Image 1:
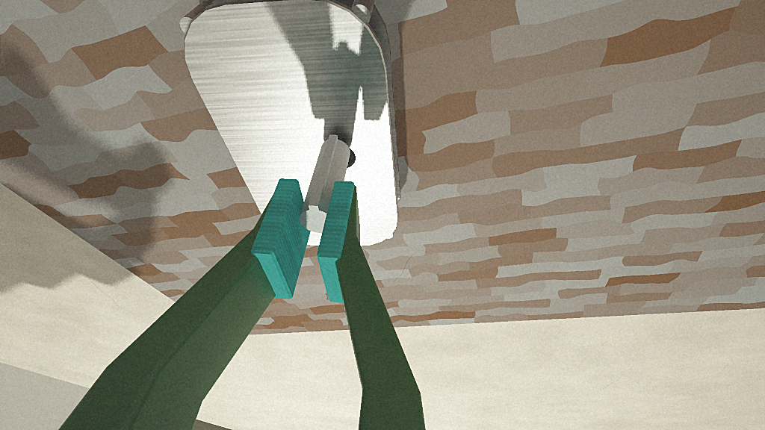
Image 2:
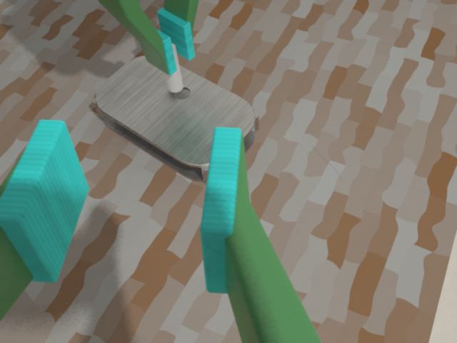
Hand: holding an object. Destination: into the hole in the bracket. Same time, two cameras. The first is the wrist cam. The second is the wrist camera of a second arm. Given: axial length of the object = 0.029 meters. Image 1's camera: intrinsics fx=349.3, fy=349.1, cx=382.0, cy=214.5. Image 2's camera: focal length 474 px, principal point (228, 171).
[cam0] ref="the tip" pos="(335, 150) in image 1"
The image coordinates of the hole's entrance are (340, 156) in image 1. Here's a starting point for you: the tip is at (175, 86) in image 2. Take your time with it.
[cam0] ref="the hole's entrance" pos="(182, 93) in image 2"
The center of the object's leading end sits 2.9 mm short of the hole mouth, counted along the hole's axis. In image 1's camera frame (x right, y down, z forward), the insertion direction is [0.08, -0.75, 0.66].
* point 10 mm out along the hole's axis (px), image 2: (180, 81)
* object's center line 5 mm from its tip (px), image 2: (174, 80)
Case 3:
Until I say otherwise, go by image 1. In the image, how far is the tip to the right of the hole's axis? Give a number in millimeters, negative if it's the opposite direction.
-2.0
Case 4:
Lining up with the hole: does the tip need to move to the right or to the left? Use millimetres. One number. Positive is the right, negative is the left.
2.0
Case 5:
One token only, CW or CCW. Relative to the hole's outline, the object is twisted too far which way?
CW
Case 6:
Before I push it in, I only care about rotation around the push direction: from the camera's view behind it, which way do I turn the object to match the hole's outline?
Counterclockwise
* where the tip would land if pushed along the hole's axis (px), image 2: (176, 90)
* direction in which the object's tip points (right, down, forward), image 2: [0.06, 0.56, 0.82]
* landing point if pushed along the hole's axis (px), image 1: (337, 145)
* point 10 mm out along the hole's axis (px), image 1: (335, 177)
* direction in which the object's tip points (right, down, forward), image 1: [0.08, -0.75, 0.66]
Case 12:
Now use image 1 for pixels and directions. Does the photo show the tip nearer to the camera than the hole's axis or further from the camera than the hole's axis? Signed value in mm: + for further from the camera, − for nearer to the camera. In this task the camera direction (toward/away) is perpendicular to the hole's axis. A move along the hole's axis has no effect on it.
-4.3
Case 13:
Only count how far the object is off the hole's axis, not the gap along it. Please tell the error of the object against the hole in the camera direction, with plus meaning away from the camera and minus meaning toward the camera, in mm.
-4.3 mm
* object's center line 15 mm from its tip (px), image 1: (327, 183)
